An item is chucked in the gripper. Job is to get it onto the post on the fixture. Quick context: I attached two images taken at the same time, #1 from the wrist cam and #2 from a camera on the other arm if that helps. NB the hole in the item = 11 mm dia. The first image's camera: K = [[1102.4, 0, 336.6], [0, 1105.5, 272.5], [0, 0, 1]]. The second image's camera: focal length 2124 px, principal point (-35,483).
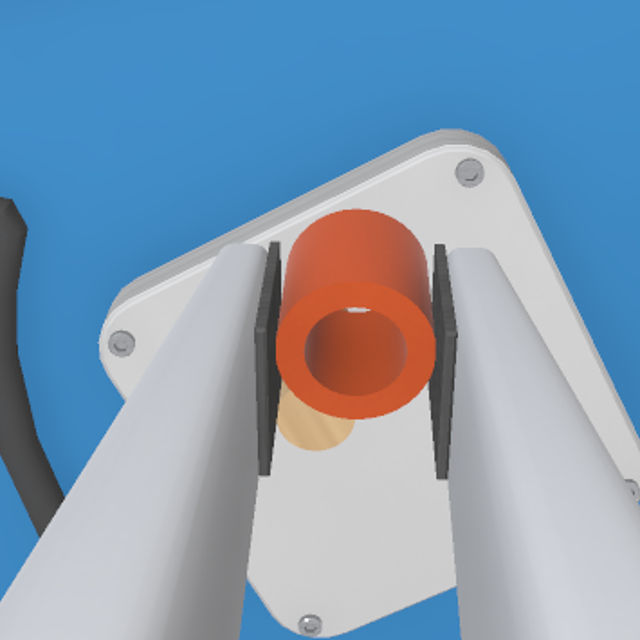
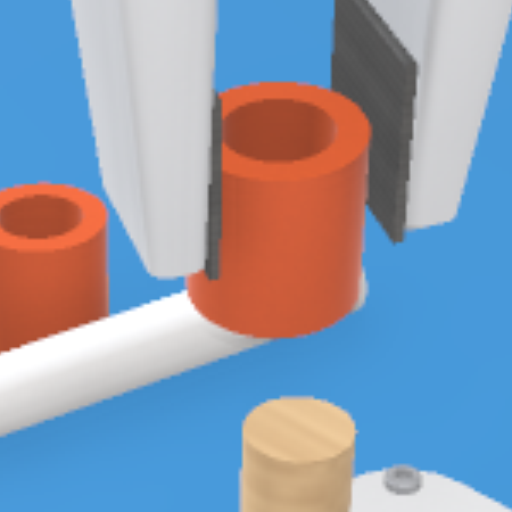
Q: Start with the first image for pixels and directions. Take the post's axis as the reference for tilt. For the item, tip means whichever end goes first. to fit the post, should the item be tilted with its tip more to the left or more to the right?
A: left

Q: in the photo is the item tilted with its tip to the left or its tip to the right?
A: right

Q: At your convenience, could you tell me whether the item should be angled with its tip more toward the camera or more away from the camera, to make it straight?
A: Away

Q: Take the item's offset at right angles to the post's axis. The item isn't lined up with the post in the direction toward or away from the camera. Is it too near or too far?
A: Too near

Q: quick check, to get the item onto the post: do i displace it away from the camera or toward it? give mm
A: away from the camera, 21.0 mm

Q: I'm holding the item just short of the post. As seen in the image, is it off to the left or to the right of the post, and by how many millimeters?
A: To the right, 5.6 mm

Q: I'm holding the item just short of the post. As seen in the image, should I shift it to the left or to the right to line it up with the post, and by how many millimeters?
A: To the left, 5.6 mm

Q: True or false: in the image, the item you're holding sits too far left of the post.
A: False
